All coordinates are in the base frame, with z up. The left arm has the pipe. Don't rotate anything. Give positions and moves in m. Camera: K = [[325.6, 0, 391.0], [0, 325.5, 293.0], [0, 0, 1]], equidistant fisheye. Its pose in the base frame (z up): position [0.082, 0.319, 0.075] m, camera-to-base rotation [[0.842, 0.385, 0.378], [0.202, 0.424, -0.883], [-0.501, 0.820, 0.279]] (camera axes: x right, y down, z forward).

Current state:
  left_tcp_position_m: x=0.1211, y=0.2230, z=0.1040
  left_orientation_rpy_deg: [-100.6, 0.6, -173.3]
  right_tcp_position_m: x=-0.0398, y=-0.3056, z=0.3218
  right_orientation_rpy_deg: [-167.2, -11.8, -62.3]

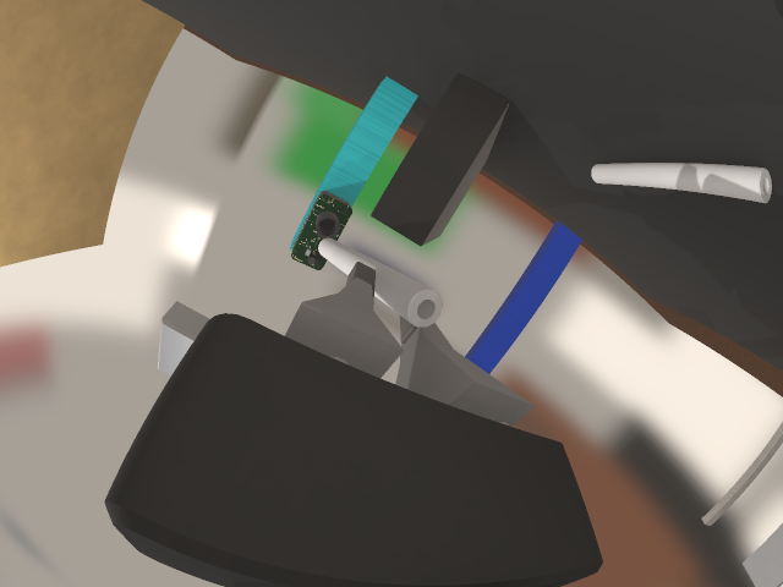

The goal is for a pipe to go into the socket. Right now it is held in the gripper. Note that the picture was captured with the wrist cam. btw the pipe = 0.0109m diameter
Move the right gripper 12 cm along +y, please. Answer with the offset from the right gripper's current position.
x=0.0000, y=0.1200, z=0.0000
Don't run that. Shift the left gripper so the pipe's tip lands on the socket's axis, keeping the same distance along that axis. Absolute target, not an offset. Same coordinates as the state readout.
x=0.1211, y=0.2230, z=0.1028
